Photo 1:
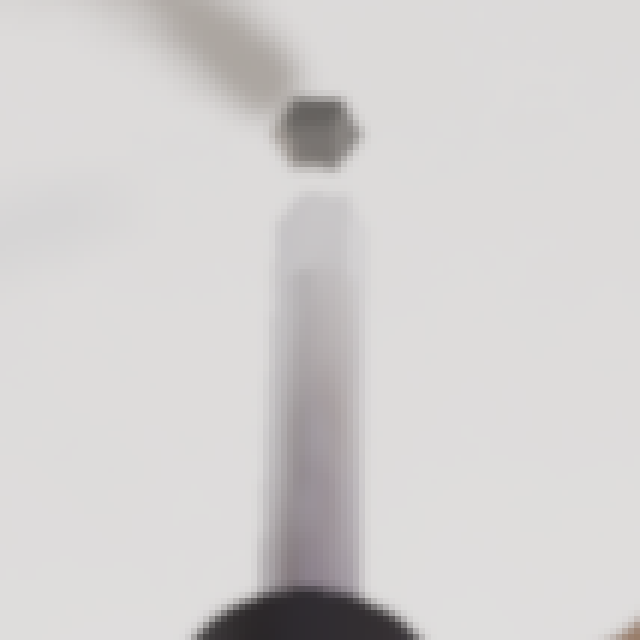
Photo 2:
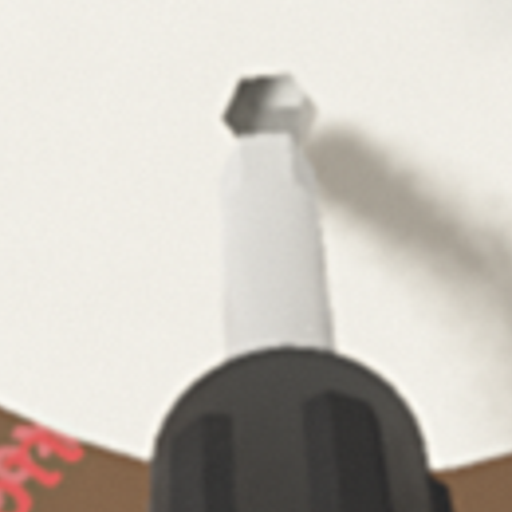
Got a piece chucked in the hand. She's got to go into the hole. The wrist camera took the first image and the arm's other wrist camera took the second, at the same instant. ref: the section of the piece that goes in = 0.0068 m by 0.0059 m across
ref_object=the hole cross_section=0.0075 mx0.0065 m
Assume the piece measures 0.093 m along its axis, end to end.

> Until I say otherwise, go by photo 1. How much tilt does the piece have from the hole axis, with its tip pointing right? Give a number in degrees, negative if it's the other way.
4
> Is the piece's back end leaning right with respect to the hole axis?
No
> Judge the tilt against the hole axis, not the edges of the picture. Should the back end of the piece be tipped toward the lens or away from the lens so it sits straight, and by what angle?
Toward the lens, 5°
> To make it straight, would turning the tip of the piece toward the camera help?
No
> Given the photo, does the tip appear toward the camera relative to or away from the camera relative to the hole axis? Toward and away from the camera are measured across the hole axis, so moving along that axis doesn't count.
Away
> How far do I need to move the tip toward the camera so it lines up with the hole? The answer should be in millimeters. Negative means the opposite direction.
1.0
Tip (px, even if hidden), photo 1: [321, 222]
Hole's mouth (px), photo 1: [316, 134]
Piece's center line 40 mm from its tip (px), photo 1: [310, 603]
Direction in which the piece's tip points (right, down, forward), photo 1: [0.09, -0.70, 0.71]
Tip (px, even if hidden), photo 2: [266, 171]
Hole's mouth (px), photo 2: [270, 114]
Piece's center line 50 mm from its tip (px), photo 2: [291, 502]
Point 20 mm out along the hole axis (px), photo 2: [265, 239]
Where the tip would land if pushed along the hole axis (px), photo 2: [269, 101]
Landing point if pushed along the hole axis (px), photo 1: [315, 146]
